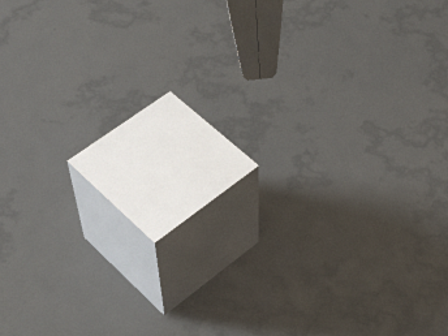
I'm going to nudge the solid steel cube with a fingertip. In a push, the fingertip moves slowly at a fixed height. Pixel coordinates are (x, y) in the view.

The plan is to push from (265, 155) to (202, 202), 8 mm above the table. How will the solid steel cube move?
It slides along with almost no turn.
